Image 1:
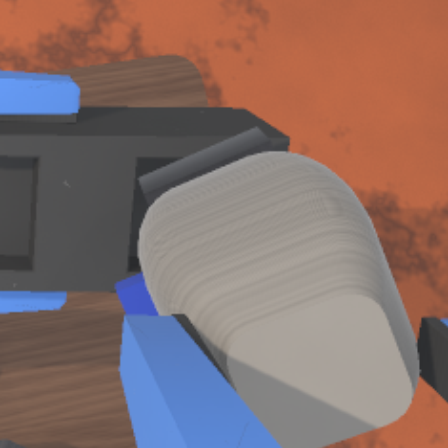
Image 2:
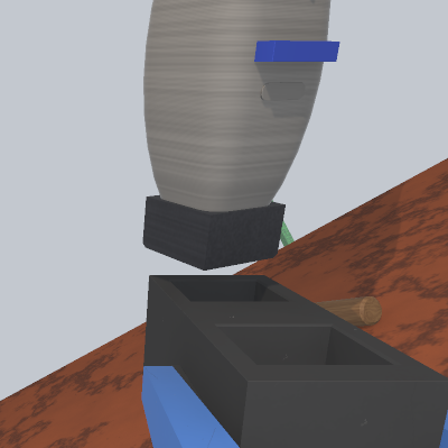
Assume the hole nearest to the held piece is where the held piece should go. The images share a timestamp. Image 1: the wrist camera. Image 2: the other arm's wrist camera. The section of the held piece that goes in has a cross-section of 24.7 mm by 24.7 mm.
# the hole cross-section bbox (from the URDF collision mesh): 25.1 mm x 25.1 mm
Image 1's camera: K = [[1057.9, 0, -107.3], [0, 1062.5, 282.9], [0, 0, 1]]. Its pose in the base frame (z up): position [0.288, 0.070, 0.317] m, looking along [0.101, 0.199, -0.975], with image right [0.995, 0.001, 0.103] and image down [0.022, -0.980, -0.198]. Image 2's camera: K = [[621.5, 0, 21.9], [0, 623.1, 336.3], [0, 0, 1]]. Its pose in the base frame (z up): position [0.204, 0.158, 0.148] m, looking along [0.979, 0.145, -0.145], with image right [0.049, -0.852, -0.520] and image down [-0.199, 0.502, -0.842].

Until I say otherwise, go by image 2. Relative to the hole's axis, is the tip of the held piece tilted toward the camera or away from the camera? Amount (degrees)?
Away, 6°

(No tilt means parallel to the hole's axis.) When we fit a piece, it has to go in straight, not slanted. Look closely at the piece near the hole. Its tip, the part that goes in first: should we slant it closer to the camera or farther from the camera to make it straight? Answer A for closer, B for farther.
A

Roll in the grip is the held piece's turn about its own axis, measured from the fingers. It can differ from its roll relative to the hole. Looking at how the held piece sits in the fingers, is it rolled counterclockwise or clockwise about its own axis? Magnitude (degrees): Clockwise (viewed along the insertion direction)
Counterclockwise, 27°

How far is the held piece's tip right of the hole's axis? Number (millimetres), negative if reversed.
-5.8

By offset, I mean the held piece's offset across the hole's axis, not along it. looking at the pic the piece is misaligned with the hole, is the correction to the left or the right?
to the right

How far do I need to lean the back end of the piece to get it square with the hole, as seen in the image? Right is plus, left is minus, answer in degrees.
-2°

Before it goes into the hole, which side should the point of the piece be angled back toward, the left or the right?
It should be angled back toward the right.

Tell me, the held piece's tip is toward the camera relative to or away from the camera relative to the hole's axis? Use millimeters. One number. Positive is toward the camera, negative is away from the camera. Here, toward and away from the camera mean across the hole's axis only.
-0.5

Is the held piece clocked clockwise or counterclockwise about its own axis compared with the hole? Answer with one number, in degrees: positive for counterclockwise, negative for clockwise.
+27
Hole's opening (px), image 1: (192, 217)
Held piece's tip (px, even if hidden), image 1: (218, 205)
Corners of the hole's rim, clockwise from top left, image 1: (139, 159), (259, 160), (244, 273), (129, 272)
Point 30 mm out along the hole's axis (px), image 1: (232, 263)
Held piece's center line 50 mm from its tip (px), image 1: (267, 289)
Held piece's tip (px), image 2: (207, 252)
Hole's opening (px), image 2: (226, 289)
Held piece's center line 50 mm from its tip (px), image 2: (232, 47)
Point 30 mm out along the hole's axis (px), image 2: (238, 174)
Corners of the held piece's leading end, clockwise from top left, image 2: (145, 247), (210, 237), (273, 258), (204, 270)
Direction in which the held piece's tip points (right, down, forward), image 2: [0.00, 0.91, 0.41]
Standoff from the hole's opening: 9.6 mm
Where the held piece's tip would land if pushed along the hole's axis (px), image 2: (204, 287)
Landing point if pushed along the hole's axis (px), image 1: (206, 193)

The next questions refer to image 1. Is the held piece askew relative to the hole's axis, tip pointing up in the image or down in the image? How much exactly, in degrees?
0°
